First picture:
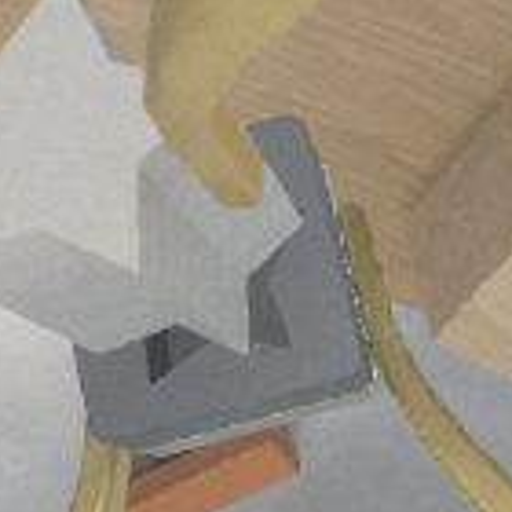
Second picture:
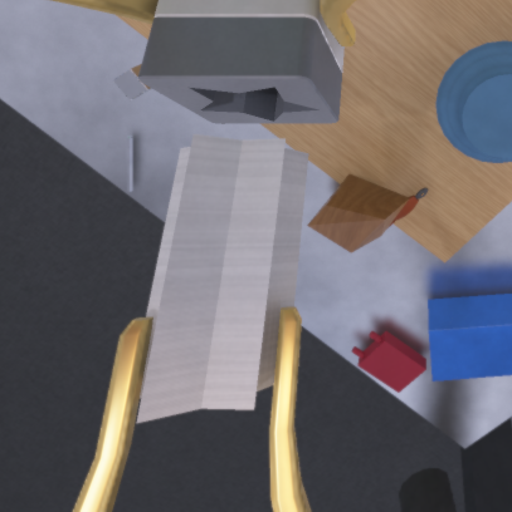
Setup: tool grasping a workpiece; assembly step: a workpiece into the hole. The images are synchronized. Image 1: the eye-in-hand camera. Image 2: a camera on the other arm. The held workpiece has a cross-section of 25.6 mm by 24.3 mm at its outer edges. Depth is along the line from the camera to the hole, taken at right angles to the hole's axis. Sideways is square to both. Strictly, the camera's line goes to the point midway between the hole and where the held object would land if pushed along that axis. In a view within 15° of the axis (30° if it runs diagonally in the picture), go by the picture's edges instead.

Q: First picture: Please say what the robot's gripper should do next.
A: Twist the workpiece 16.3° counterclockwise, as seen from its rear end. Then slide it straight in.

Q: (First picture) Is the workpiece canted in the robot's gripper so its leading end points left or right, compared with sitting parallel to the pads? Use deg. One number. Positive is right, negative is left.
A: -1.0
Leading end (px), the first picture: (182, 256)
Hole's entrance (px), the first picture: (200, 273)
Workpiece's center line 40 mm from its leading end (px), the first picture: (55, 142)
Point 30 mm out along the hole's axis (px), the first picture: (126, 208)
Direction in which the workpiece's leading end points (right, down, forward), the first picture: [-0.05, 0.22, 0.97]
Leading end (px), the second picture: (245, 147)
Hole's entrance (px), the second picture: (253, 104)
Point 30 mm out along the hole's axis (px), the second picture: (229, 257)
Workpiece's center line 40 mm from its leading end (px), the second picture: (210, 378)
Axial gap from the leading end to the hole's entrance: 9.2 mm
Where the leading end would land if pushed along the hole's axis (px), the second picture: (252, 104)
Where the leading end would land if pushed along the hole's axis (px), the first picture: (201, 273)
